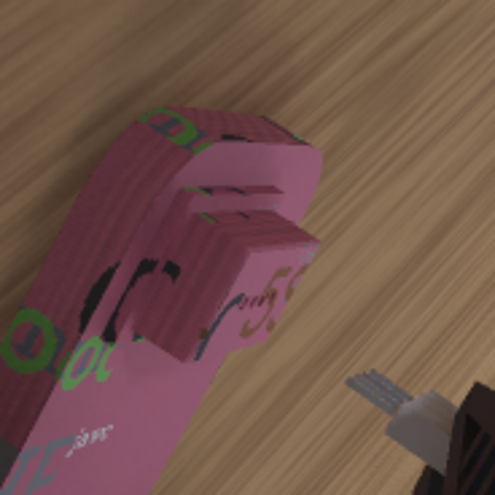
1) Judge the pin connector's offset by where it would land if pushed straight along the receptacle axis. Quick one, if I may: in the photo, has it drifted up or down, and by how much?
Down, 0.8 mm

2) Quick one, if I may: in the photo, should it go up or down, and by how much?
Up, 0.8 mm

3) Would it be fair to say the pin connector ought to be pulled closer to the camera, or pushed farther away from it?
pushed

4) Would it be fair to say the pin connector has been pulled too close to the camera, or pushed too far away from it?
pulled
